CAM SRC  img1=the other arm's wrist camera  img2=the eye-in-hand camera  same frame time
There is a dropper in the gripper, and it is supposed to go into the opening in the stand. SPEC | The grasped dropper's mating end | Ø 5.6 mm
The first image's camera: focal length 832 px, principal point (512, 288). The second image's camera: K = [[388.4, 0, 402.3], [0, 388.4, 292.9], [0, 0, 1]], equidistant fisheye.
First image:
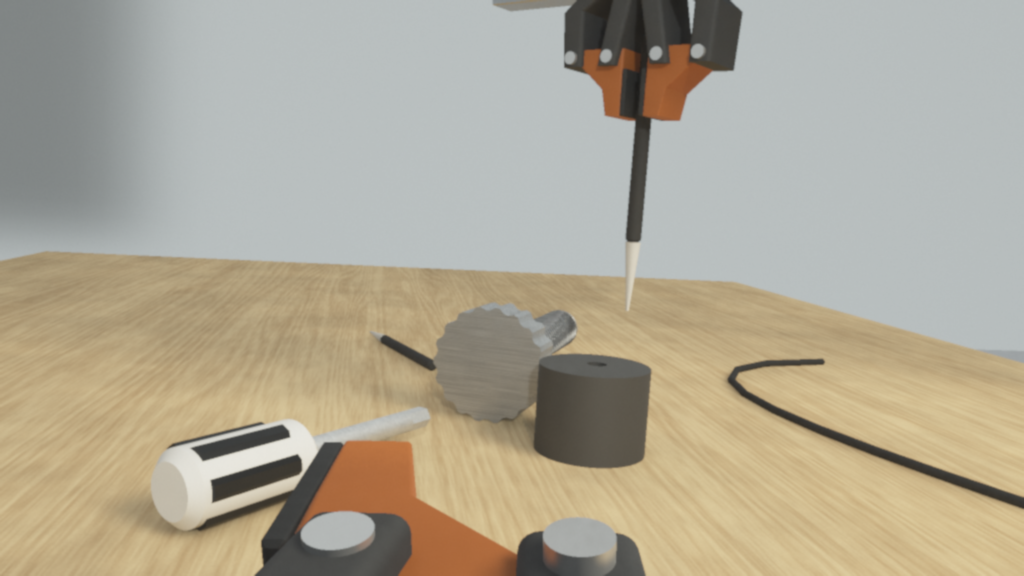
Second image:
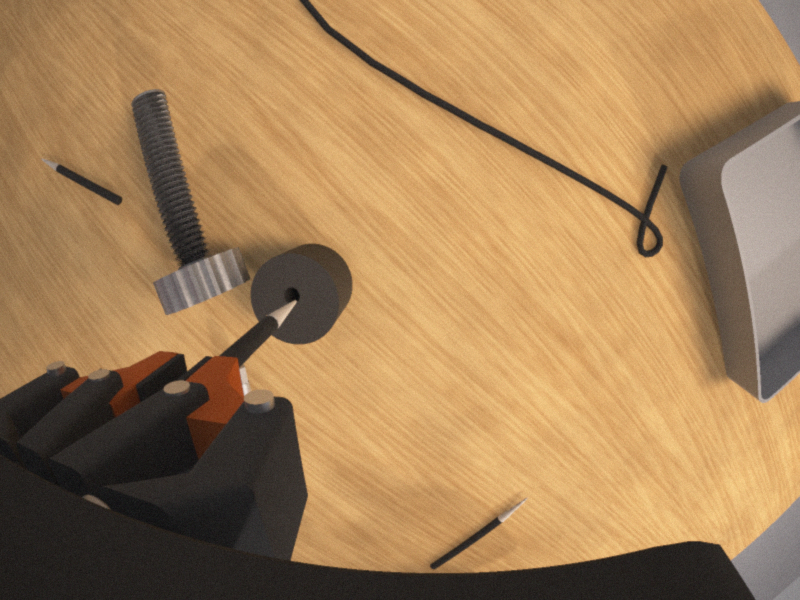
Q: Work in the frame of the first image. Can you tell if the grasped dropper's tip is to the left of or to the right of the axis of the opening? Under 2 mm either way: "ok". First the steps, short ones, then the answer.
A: Tip at (627, 310), opening at (596, 364)
Gap along the axis ≈ 21.2 mm
Pushed straight in, it lands at (622, 367)
Its miss has a component of 26.0 px right
Scale that way ≈ 2.7 px/mm
Offset = 26.0 / 2.7 = 9.6 mm
So: right
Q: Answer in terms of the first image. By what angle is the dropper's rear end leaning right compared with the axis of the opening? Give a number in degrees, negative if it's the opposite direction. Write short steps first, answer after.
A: Tip at (627, 310)
50 mm back along its center line: (638, 174)
If it were straight, that would be at (637, 174)
The difference has a component of 1.1 px right
At about 2.79 px/mm, that's 1.1 / 2.79 = 0.4 mm
Its rear end leans asin(0.4 / 50) = 0° that way
So: 0
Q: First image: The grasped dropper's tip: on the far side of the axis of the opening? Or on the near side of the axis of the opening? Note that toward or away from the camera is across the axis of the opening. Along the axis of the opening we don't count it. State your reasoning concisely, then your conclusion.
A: The first image: tip at (627, 310), opening at (596, 364)
The second image: tip at (295, 301), opening at (291, 295)
Let g be the gap along the axis, d the offset away from the first image's camera, and s the offset to the right in the first image
s ≈ 9.6 mm
In the first image it looks 20.5 mm out along the axis: 0.98 g + 0.2 d = 20.5
In the second image it looks 2.6 mm across the axis (down is positive): -0.99 d + 0.13 s = 2.6
Solving: g = 21.2 mm, d = -1.4 mm
So: near side
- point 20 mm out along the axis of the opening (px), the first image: (600, 311)
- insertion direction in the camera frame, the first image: [-0.06, 0.99, 0.12]
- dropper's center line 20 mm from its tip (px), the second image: (276, 318)
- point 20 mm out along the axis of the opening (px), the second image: (275, 309)
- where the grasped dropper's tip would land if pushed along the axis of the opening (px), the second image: (310, 288)
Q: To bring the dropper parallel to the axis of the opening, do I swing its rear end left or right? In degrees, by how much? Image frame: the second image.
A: 0 deg
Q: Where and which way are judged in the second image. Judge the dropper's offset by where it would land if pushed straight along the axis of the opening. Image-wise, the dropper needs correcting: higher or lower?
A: Lower
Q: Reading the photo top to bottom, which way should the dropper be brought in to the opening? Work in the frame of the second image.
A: Toward the bottom
